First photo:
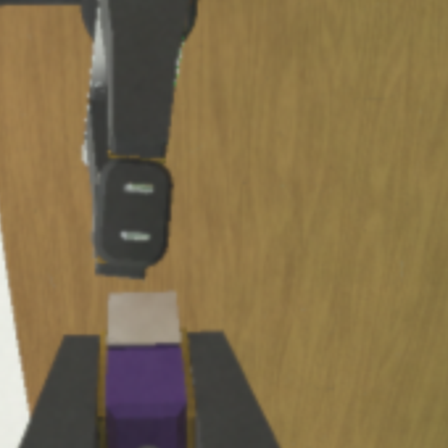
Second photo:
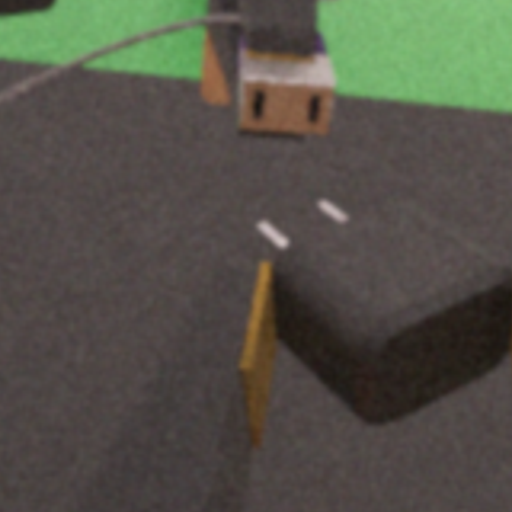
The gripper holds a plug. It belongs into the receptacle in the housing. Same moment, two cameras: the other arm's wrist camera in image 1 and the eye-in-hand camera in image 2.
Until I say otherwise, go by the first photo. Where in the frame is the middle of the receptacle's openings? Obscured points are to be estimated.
(143, 334)
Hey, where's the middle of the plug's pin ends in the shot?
(139, 212)
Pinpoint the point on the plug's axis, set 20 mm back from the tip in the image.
(133, 212)
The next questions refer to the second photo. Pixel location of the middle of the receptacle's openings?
(286, 107)
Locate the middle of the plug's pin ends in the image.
(291, 227)
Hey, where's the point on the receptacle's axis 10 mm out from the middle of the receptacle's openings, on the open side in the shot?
(289, 127)
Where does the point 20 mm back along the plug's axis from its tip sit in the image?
(355, 279)
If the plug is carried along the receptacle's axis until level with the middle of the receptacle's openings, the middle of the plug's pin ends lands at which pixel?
(277, 106)
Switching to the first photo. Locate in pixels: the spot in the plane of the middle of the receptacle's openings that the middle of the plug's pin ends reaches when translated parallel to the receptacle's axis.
(142, 326)
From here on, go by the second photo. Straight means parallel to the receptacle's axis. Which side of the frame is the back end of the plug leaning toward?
Right
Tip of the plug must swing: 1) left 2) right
2
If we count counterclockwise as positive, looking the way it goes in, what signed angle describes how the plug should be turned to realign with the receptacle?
-8°
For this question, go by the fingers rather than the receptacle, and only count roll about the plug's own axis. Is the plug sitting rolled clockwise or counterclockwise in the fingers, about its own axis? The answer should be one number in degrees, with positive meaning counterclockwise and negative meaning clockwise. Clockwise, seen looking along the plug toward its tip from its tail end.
0
